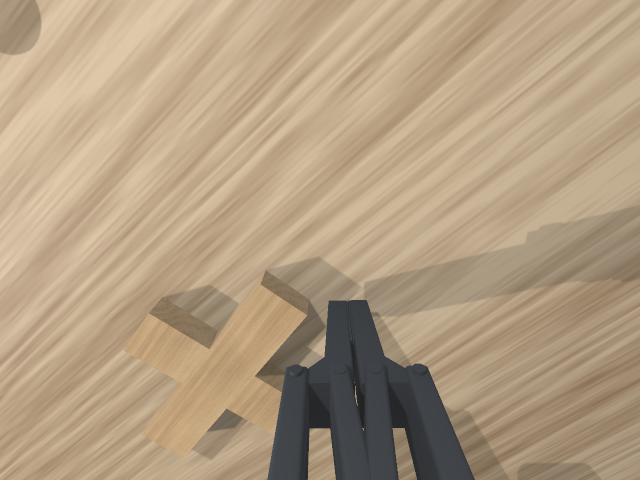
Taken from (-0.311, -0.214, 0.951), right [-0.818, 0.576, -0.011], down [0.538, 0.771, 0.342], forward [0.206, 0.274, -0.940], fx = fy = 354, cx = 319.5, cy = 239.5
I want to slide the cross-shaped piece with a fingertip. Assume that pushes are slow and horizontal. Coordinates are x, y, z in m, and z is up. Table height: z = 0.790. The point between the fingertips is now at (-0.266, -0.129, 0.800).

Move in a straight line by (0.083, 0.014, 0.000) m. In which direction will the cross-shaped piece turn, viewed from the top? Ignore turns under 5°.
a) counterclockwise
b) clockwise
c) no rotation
b
